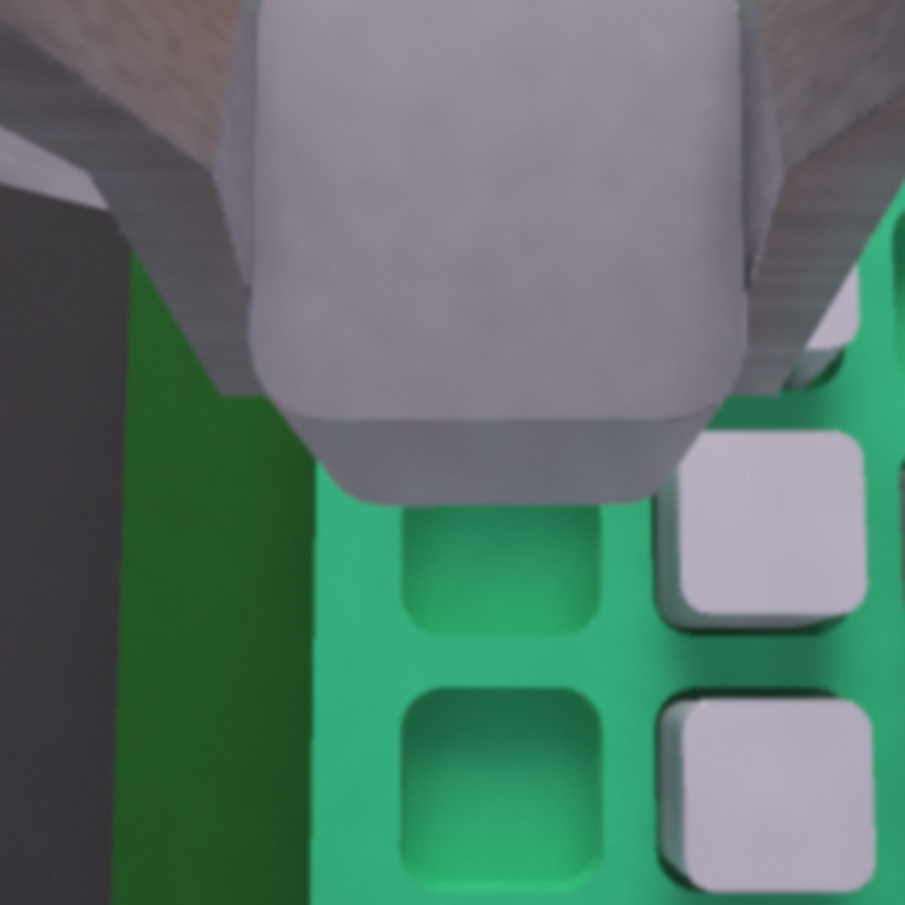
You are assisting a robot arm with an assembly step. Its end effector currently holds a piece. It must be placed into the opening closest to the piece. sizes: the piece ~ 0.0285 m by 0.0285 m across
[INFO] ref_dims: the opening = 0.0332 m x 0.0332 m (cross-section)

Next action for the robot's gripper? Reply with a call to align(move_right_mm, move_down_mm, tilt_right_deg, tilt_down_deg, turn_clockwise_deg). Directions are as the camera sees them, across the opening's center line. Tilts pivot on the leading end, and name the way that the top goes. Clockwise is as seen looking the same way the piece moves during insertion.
align(0.3, 1.8, 1, 0, 0)
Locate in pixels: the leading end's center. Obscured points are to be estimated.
(500,332)
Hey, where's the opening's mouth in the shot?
(501,536)
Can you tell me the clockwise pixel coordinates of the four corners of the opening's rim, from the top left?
(402,438), (600,438), (602,636), (401,636)
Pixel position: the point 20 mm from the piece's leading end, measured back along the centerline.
(498,205)
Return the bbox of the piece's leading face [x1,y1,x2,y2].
[323, 163, 679, 506]
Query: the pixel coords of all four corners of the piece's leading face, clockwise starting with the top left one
(327,165), (674,163), (679,505), (323,506)
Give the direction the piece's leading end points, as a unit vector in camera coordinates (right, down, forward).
[0.01, 0.08, 1.00]
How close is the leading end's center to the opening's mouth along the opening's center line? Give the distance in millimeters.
Can't tell exactly when looking along the axis: about 72 to 90 mm. A side view would help.
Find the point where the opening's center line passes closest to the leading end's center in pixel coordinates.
(504,353)
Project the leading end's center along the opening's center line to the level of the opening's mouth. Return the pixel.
(499,526)
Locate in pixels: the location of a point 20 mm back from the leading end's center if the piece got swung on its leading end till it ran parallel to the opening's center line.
(501,205)
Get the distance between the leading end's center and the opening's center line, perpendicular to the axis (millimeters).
1.8 mm
